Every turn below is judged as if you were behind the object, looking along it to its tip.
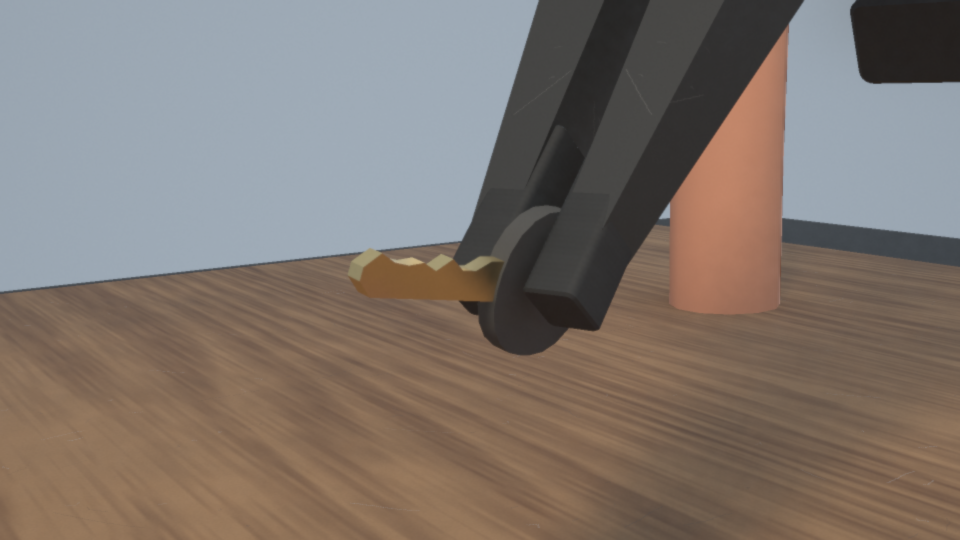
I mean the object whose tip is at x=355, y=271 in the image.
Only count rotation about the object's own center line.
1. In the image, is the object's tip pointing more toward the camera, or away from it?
toward

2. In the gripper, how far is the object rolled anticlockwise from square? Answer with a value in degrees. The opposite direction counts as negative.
14
